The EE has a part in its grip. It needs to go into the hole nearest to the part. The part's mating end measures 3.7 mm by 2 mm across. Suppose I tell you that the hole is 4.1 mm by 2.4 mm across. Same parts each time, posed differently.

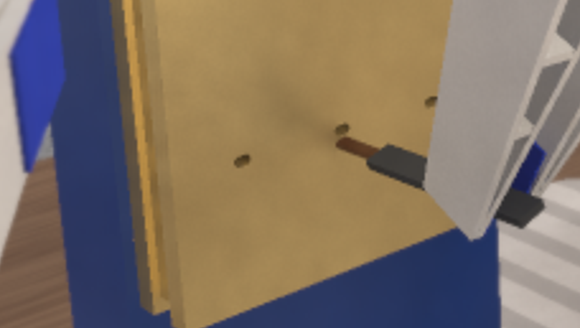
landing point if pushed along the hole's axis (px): (340, 141)

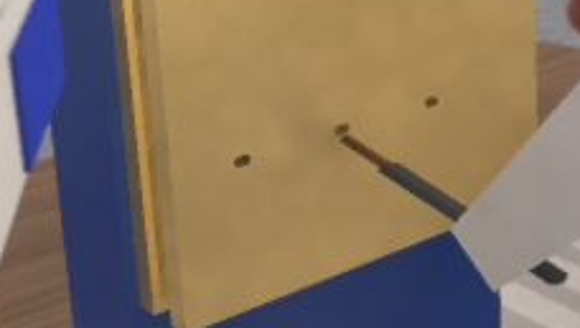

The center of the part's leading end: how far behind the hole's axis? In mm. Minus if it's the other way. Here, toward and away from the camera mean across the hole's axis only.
1.1
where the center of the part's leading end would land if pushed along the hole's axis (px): (343, 138)
